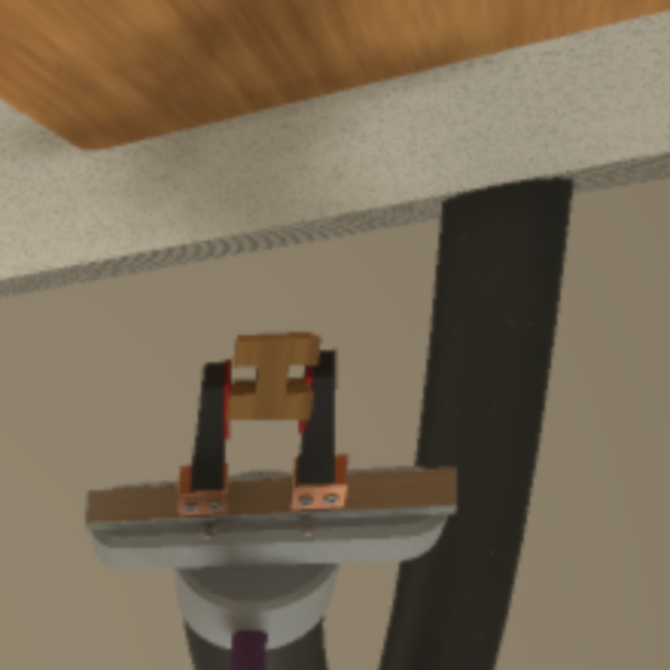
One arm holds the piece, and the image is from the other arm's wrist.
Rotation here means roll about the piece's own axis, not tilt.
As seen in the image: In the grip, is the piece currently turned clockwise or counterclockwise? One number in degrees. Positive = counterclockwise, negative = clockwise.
-4
